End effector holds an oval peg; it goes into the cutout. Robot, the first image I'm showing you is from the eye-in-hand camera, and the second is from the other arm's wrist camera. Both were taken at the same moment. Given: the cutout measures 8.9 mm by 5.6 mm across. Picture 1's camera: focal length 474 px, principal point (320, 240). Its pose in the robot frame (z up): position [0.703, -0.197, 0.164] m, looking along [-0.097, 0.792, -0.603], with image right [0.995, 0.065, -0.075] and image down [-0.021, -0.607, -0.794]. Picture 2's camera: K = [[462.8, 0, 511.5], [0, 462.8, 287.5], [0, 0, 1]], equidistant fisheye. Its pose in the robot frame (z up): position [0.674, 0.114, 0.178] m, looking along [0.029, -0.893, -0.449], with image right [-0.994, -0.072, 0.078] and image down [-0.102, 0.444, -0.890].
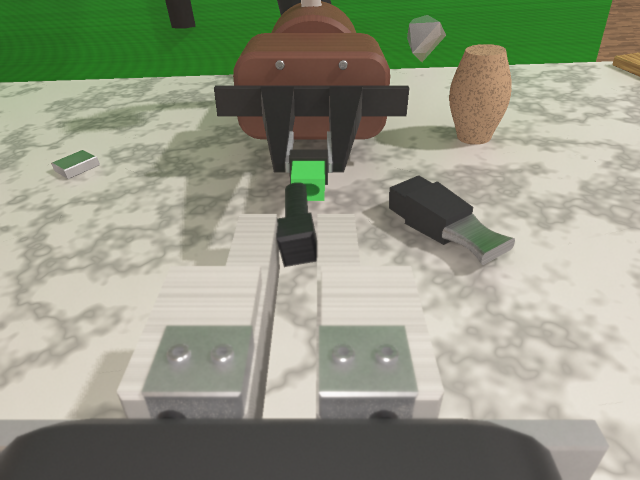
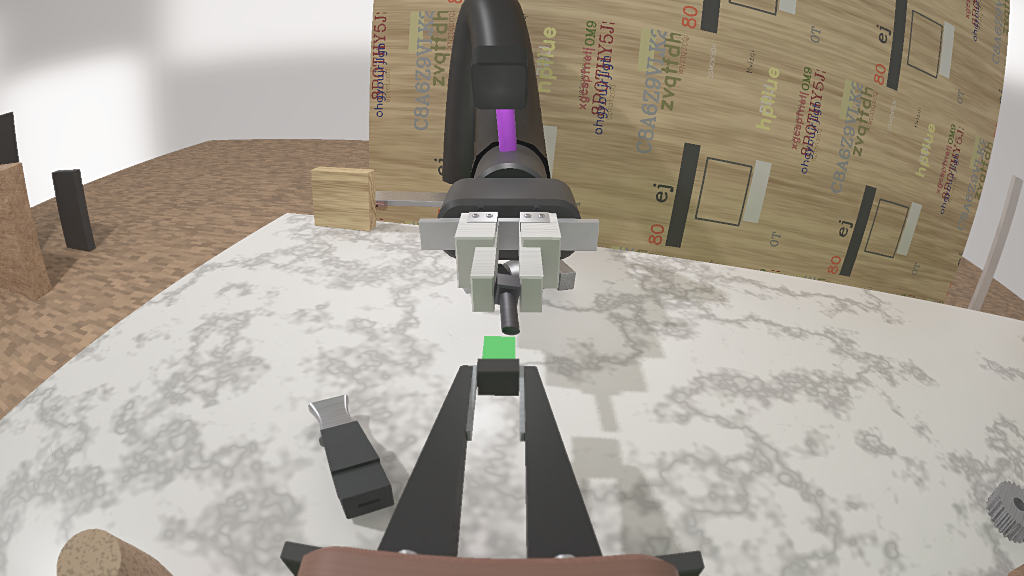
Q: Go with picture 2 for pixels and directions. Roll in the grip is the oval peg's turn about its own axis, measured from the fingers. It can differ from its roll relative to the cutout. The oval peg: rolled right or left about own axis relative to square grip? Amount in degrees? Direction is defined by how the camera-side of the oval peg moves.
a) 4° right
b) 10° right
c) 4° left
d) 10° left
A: b

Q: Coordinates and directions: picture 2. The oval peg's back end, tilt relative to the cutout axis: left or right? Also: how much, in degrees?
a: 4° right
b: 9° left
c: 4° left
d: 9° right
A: c

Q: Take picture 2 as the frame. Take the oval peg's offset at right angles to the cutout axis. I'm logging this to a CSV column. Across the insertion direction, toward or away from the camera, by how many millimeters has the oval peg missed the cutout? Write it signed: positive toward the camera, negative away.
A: 3.7

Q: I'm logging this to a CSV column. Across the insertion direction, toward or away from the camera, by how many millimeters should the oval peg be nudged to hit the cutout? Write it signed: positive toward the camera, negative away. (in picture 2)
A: -3.7

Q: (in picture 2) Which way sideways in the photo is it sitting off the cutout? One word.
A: right

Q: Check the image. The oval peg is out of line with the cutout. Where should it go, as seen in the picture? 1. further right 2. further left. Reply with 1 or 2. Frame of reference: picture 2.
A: 2
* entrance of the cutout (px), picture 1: (307, 190)
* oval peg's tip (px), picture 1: (295, 188)
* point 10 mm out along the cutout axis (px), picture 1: (307, 203)
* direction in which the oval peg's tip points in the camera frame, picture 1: [-0.06, -0.56, 0.83]
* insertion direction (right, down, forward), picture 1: [0.00, -0.56, 0.83]
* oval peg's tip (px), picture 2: (510, 330)
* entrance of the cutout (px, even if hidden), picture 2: (499, 345)
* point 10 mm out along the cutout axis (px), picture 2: (500, 331)
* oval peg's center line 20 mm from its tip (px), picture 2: (508, 305)
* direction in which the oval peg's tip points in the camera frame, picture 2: [0.05, 0.50, -0.86]
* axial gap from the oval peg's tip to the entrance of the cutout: 5.3 mm
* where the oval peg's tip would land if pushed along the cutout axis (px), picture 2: (510, 338)
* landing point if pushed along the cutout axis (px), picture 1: (296, 181)

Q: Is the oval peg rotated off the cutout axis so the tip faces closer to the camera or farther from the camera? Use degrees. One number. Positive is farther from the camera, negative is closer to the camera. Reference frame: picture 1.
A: 0
